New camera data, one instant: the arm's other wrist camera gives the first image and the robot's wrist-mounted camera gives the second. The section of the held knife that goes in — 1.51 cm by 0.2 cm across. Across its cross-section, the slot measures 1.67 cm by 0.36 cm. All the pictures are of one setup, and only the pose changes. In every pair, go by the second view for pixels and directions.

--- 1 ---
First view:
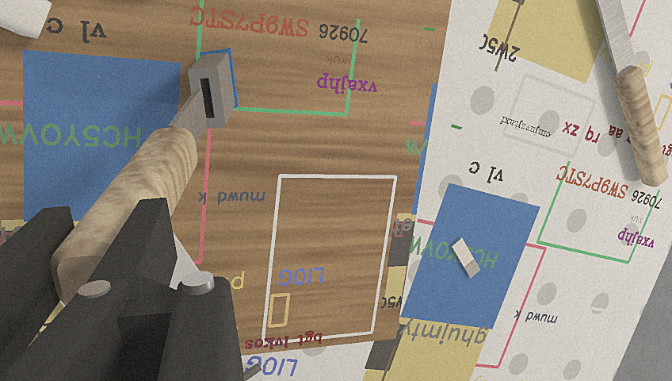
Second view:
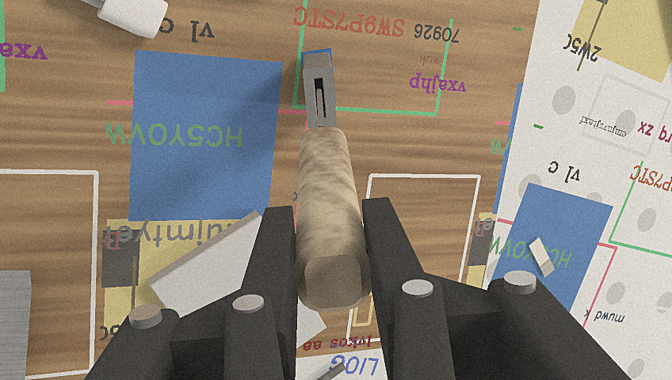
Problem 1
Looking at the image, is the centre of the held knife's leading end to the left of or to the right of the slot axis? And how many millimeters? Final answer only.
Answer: 0 mm

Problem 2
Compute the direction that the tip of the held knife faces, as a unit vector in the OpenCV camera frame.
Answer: [-0.04, -0.36, 0.93]

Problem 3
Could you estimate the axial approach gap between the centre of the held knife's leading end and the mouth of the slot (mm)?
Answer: 11 mm

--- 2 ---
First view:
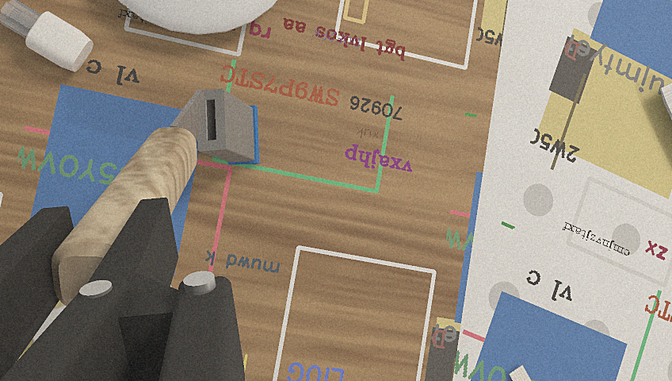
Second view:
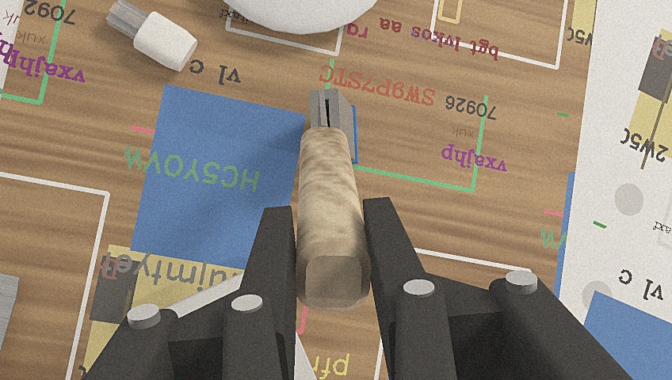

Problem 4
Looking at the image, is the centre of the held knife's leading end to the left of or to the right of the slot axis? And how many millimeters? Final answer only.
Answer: 0 mm

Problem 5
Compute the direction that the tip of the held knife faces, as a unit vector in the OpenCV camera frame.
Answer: [-0.04, -0.36, 0.93]

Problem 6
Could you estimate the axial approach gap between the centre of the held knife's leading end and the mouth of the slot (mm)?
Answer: 8 mm

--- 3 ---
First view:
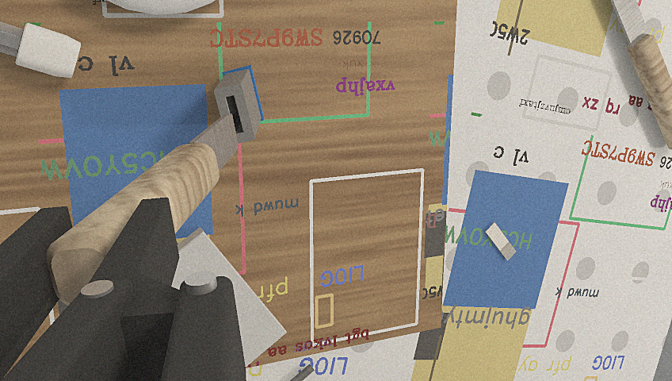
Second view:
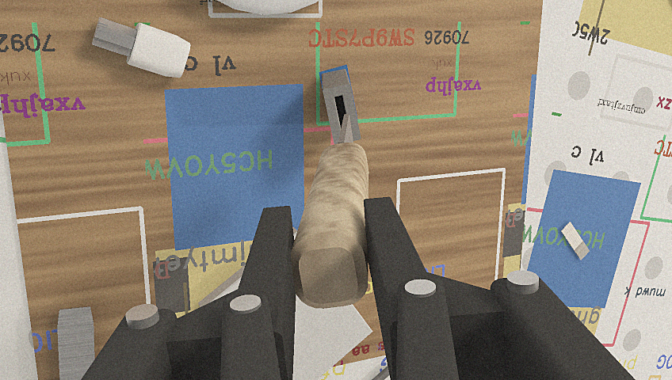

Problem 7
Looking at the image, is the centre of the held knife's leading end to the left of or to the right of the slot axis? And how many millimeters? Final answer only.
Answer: Right, 2 mm

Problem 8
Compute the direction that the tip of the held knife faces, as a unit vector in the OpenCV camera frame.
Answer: [0.04, -0.29, 0.96]

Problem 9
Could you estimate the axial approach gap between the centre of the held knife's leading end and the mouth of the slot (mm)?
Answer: 23 mm

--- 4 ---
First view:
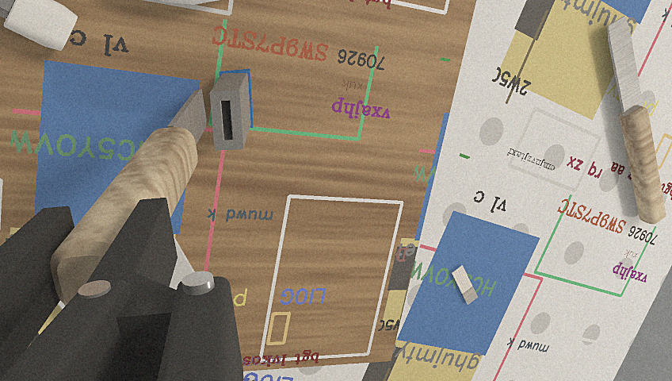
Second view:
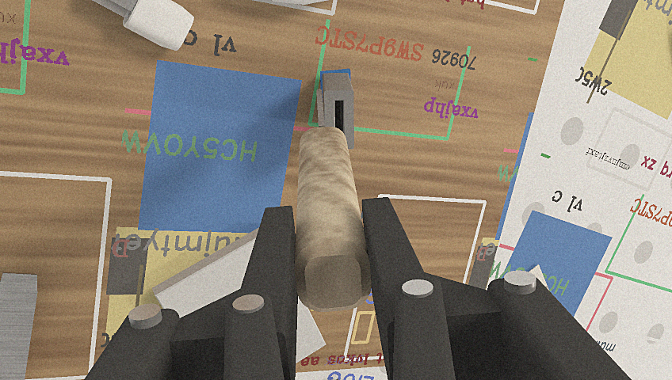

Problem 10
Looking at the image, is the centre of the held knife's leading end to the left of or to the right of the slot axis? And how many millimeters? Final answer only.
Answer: Left, 8 mm

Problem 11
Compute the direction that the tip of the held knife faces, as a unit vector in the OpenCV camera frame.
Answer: [-0.04, -0.36, 0.93]

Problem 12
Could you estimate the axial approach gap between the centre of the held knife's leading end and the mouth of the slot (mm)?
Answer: 9 mm

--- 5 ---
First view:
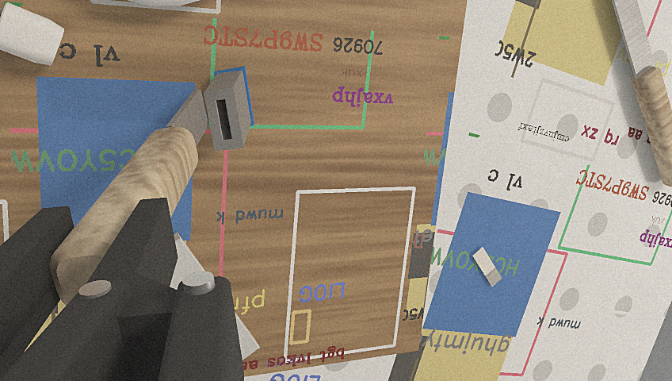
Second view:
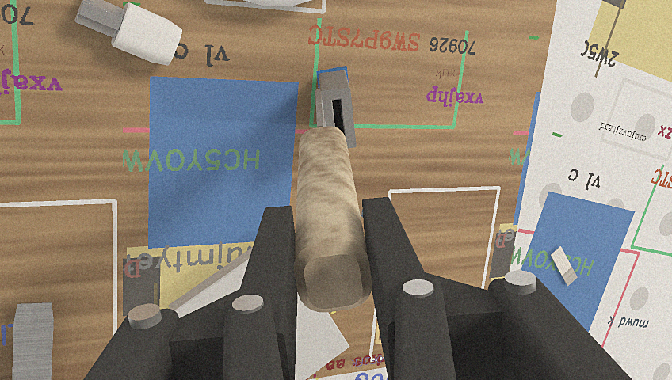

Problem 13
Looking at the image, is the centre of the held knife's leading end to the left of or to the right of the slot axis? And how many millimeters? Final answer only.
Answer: Left, 7 mm

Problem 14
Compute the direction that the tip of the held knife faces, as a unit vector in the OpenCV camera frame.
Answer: [-0.04, -0.36, 0.93]

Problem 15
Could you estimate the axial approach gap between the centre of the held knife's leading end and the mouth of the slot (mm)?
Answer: 4 mm

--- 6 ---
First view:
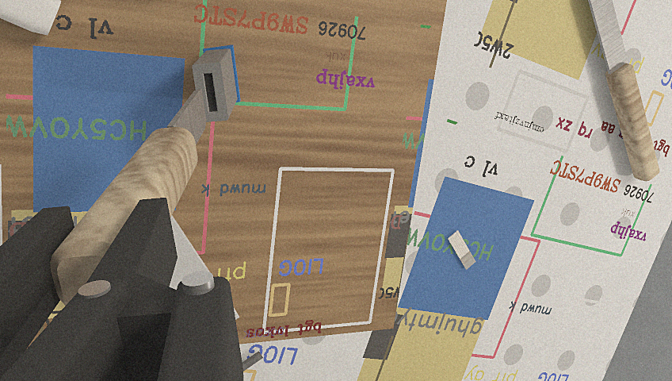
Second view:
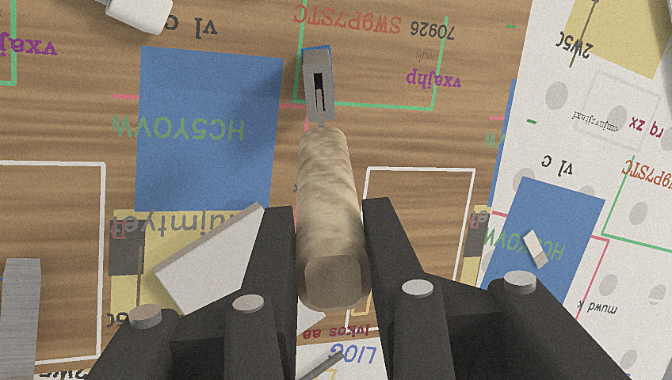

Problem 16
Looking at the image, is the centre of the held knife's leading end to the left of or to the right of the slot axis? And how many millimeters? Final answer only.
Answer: 0 mm

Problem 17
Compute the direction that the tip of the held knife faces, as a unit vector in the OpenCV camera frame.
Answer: [-0.05, -0.36, 0.93]

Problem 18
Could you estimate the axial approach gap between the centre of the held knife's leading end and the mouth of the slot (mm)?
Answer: 23 mm
